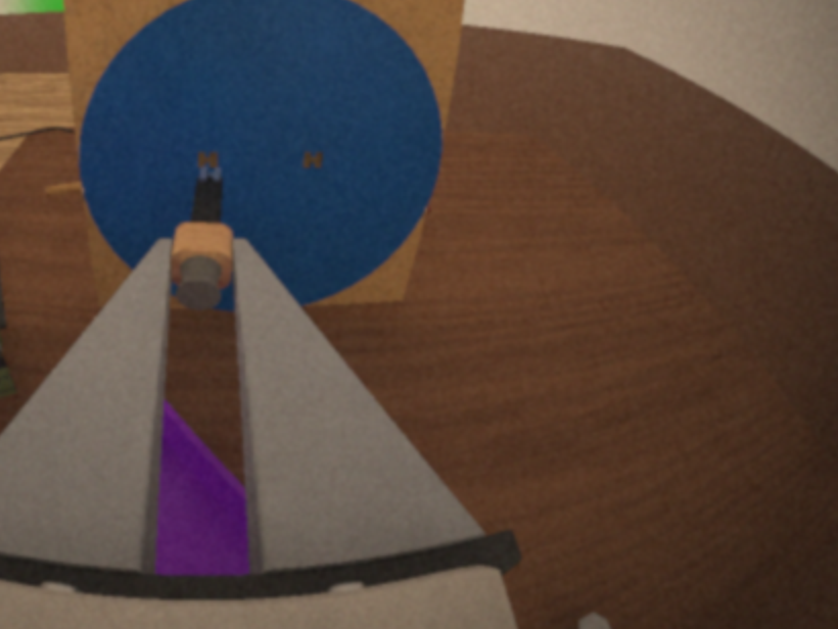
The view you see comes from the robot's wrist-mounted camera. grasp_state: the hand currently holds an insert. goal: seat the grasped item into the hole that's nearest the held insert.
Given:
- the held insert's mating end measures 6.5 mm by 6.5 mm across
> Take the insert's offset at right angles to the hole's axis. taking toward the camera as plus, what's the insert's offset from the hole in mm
+6 mm

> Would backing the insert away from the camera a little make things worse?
No

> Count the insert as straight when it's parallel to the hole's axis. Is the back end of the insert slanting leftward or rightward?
It slants leftward.

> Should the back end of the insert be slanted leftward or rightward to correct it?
It should be slanted rightward.

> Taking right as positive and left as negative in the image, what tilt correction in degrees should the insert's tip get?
-4°
